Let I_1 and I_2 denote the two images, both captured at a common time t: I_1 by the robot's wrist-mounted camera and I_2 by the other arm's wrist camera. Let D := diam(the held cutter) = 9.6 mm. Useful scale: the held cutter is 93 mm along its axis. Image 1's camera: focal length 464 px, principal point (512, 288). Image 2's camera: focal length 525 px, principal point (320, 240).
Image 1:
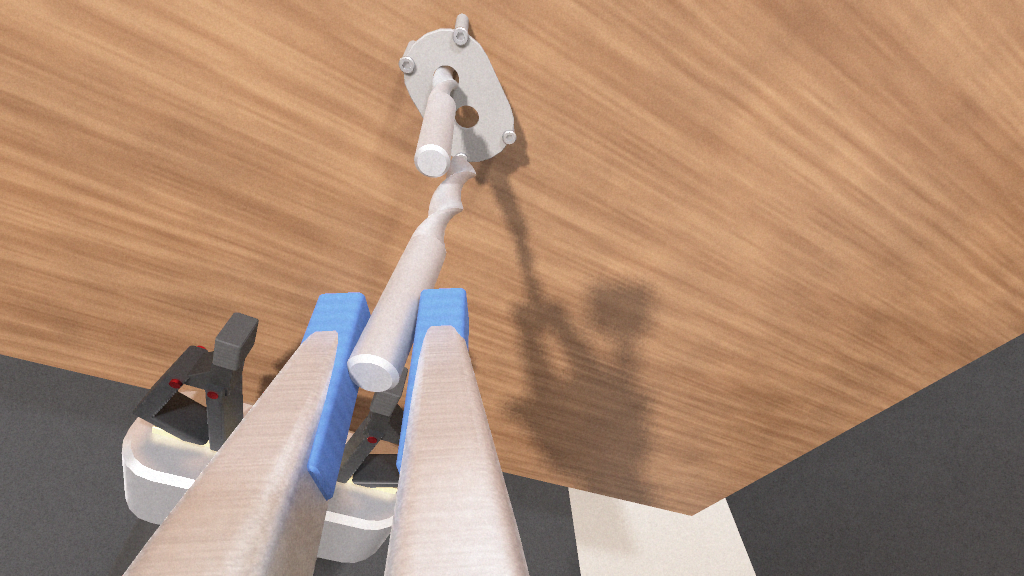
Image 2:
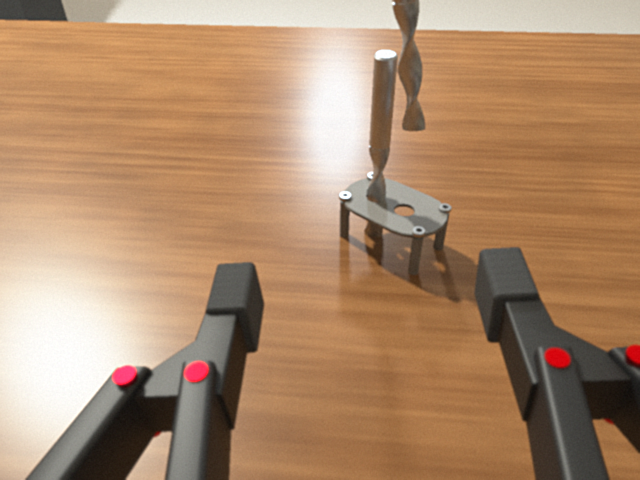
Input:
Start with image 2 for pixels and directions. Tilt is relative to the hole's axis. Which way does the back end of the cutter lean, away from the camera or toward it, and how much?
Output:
Toward the camera, 2 degrees.
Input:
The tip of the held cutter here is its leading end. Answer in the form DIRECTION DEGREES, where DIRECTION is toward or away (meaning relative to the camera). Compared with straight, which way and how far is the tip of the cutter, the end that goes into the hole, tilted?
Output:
away 2
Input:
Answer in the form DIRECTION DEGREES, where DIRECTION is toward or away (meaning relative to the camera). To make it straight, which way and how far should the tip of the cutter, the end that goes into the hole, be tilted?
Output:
toward 2
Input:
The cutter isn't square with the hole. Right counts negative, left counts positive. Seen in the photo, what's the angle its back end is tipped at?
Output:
9°
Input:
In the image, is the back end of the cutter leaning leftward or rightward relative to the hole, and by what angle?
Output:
Leftward, 9°
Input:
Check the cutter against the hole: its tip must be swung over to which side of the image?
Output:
Left
